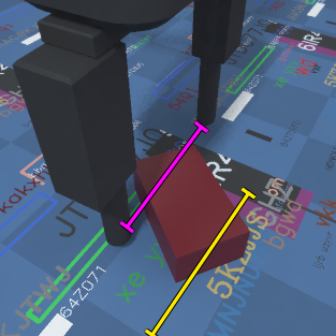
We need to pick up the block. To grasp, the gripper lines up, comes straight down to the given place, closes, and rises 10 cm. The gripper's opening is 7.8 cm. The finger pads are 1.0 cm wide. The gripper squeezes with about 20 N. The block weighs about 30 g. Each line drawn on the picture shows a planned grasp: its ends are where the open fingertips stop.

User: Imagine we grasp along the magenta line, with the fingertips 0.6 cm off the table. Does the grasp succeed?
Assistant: No.
